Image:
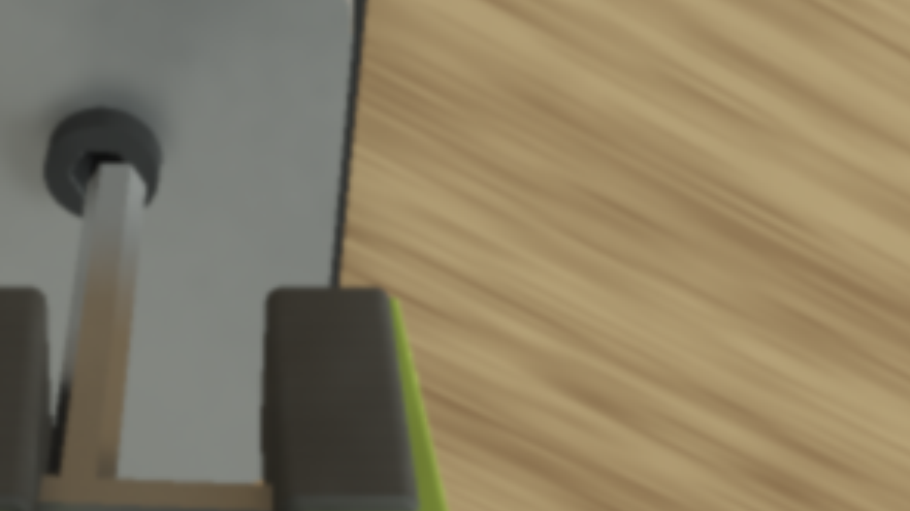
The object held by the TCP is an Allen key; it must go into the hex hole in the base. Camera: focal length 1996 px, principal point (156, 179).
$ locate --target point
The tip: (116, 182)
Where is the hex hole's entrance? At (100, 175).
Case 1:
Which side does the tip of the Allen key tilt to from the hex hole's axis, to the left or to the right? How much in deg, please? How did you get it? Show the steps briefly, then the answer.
Tip at (116, 182)
30 mm back along its center line: (91, 396)
If it were straight, that would be at (80, 392)
The difference has a component of 10.8 px to the right
At about 12.03 px/mm, that's 10.8 / 12.03 = 0.9 mm
Its tail end leans asin(0.9 / 30) = 2° that way, so its tip points to the left
Answer: left, 2°
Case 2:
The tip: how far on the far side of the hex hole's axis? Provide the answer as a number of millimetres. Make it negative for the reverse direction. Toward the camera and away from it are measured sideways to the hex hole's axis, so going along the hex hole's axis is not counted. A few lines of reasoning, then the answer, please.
Tip at (116, 182), hex hole at (100, 175)
Gap along the axis ≈ 7.1 mm
Pushed straight in, it lands at (124, 140)
Its miss has a component of 38.5 px nearer to the camera
Scale that way ≈ 8.24 px/mm
Offset = 38.5 / 8.24 = 4.7 mm
Answer: -4.7
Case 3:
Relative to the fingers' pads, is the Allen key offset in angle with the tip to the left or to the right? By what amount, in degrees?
right, 3°
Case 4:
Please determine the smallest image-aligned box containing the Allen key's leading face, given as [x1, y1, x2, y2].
[89, 161, 144, 203]
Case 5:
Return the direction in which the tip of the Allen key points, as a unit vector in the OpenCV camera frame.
[0.06, -0.59, 0.80]
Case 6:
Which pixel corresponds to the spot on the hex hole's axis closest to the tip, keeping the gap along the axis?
(93, 218)
